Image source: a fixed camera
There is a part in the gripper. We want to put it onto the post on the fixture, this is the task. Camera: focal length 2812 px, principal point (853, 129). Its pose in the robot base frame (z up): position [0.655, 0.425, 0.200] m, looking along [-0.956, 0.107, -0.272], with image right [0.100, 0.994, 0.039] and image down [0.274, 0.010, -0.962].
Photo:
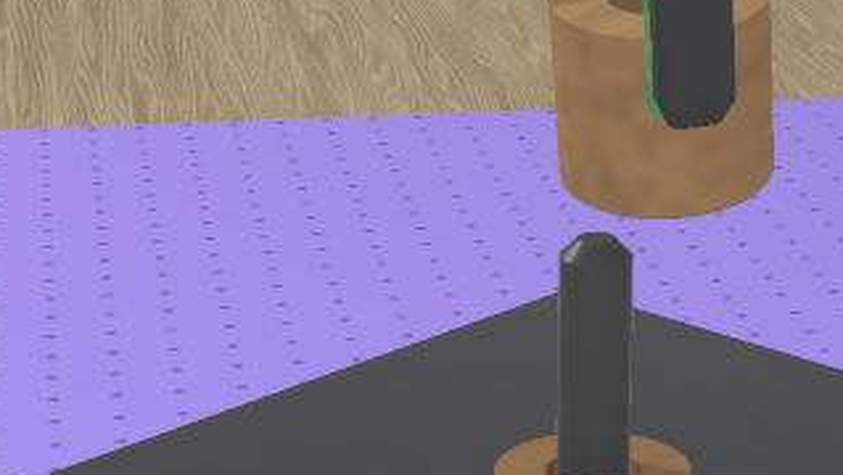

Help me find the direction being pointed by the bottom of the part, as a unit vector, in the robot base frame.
[-0.17, 0.06, -0.98]

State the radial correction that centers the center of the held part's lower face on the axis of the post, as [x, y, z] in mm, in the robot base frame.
[-12.8, -5.1, 0.0]

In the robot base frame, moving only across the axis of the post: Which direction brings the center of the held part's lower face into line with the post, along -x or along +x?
-x

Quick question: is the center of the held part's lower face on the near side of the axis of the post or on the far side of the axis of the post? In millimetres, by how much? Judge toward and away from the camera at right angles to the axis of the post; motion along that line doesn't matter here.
12.7 mm to the near side

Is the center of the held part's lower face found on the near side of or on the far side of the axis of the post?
near side

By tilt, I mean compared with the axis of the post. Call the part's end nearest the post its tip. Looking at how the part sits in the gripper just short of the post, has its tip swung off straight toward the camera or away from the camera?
Its tip has swung 9.9° away from the camera.

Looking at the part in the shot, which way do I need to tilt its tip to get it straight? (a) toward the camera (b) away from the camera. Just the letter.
a

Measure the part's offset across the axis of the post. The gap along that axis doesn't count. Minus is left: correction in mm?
-5.5 mm

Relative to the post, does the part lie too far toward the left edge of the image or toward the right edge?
It lies too far toward the right edge.

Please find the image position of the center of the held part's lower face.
(667, 171)

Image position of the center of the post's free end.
(596, 237)

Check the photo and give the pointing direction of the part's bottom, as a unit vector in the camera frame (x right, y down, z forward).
[0.01, 0.90, 0.44]

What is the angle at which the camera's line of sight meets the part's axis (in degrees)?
63.4

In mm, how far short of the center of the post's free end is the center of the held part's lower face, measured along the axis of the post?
9.6 mm

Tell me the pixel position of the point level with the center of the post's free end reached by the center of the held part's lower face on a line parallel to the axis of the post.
(664, 289)

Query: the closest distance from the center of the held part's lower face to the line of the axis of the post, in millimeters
13.8
